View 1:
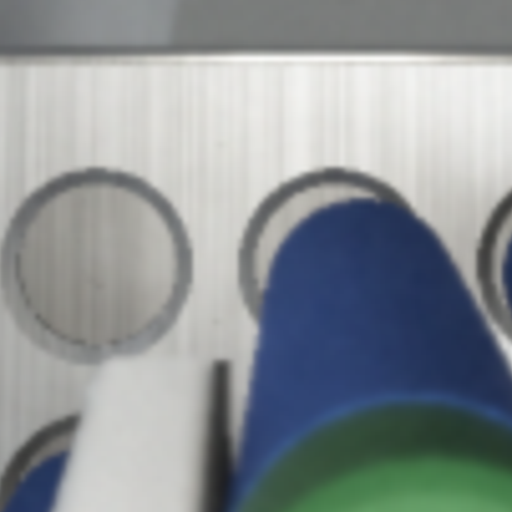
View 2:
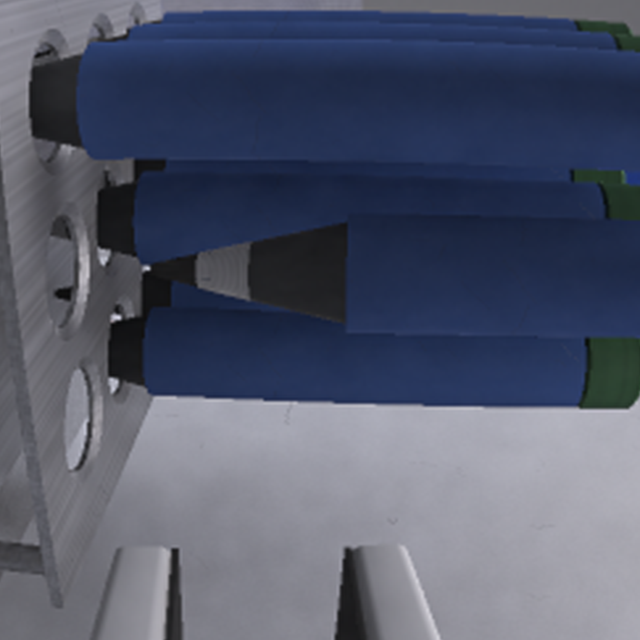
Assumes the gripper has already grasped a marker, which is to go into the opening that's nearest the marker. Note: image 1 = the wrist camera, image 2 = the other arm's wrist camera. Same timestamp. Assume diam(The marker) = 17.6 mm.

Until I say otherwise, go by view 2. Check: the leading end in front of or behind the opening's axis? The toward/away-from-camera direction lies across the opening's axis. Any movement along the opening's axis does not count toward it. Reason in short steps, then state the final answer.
Leading end at [151, 269], opening at [69, 271]
Gap along the axis ≈ 14.4 mm
Pushed straight in, it lands at [60, 267]
Its miss has a component of 8.3 px toward the viewer
Scale that way ≈ 1.99 px/mm
Offset = 8.3 / 1.99 = 4.2 mm
=> in front
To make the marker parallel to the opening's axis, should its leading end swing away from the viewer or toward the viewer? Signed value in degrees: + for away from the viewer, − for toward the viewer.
-1
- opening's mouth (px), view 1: [334, 266]
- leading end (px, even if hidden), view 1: [354, 252]
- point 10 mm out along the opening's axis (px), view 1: [334, 280]
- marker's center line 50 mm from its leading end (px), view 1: [369, 339]
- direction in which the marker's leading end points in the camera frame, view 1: [-0.01, 0.11, 0.99]
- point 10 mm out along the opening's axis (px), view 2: [129, 272]
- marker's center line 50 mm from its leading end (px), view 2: [487, 275]
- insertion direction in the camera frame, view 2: [-0.99, -0.03, 0.13]
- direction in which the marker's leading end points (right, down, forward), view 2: [-0.99, -0.02, 0.15]
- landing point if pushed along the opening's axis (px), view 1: [353, 233]
